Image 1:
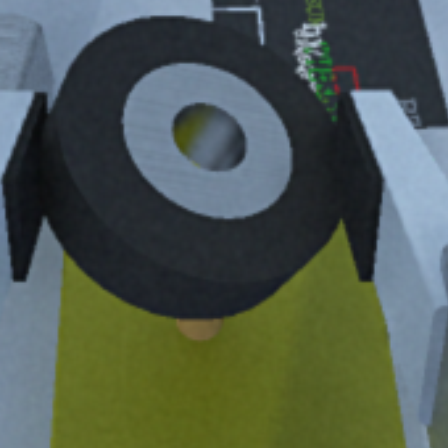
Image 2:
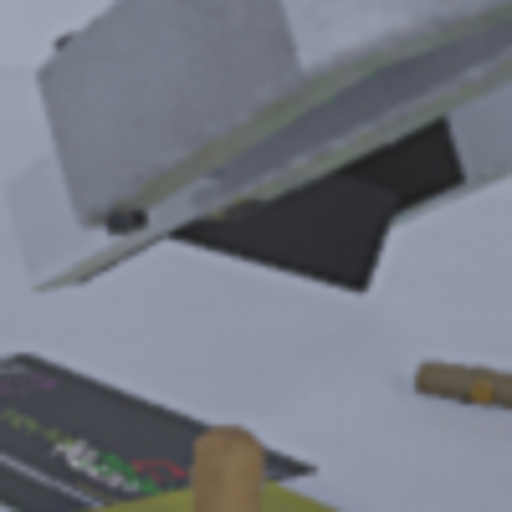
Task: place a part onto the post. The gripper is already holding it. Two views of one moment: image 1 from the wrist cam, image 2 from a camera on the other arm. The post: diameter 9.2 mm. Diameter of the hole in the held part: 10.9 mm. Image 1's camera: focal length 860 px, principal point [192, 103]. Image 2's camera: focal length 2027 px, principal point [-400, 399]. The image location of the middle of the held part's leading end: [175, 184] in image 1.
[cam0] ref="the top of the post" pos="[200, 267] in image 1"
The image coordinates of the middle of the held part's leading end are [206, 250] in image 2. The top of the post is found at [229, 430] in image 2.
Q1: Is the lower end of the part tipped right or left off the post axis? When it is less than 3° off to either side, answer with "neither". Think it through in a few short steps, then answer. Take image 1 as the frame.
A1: Lower end at [175, 184]
10 mm back along its center line: [201, 149]
If it were straight, that would be at [174, 147]
The difference has a component of 26.3 px right
At about 7.33 px/mm, that's 26.3 / 7.33 = 3.6 mm
Its back end leans asin(3.6 / 10) = 21° that way, so its lower end points left
So: Left
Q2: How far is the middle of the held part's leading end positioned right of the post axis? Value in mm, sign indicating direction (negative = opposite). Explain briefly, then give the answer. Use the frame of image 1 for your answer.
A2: Lower end at [175, 184], post at [200, 267]
Gap along the axis ≈ 25.5 mm
Pushed straight on, it lands at [178, 261]
Its miss has a component of 22.4 px left
Scale that way ≈ 5.91 px/mm
Offset = 22.4 / 5.91 = 3.8 mm
So: -3.8
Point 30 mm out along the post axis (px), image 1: [202, 175]
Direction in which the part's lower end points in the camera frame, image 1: [-0.36, 0.56, 0.75]
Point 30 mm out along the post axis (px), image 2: [237, 214]
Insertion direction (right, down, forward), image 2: [0.06, 0.95, 0.30]
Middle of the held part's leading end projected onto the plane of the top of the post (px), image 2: [200, 433]
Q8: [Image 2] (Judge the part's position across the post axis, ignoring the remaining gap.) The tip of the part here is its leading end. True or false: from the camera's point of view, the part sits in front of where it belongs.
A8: True
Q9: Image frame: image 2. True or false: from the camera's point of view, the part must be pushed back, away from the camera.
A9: True
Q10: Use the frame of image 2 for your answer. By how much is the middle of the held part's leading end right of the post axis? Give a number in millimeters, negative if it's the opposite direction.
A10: -3.7
